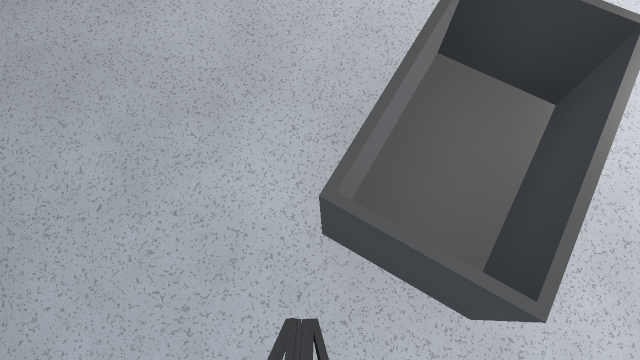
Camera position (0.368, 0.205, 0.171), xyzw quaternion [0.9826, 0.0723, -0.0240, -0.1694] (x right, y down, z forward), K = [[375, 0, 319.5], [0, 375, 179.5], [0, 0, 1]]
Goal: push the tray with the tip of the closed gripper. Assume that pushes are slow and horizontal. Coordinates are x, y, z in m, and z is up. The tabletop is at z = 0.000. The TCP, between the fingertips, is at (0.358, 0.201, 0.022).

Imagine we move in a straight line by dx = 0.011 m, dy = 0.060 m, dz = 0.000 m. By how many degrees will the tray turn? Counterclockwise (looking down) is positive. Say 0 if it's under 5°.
-13

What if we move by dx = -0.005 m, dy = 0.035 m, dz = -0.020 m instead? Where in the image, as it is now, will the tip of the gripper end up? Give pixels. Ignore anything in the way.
(307, 238)

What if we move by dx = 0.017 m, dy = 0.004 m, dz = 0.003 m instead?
(349, 319)
